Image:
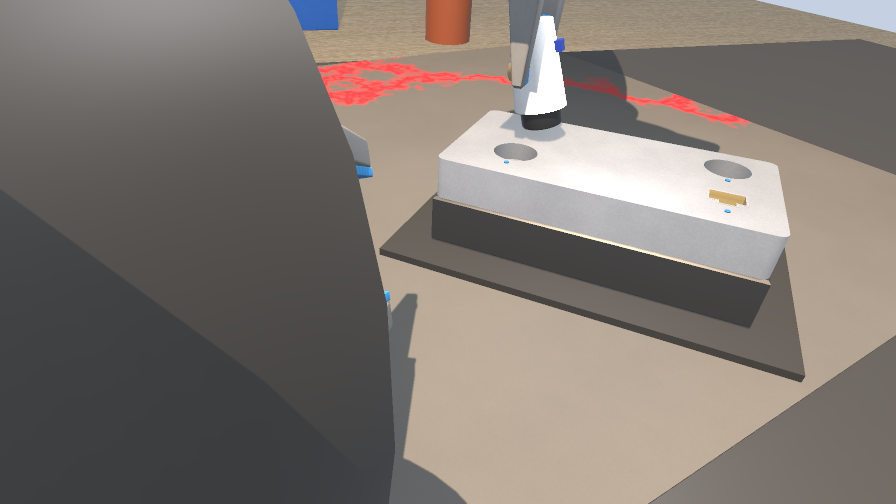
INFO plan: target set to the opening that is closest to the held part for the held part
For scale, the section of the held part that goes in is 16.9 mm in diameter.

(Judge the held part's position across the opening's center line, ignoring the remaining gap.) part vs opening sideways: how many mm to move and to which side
9.2 mm, left
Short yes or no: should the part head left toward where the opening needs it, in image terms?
Yes
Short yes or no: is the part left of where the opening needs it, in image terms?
No
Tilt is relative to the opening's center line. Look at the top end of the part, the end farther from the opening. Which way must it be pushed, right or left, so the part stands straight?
Right
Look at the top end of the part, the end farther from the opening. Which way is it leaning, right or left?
Left
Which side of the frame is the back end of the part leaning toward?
Left
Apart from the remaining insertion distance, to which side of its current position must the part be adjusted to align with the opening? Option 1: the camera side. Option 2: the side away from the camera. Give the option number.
1
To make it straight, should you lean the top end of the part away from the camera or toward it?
toward
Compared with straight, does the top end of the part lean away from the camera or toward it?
away
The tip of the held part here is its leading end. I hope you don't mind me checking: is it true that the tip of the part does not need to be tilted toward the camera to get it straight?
Yes
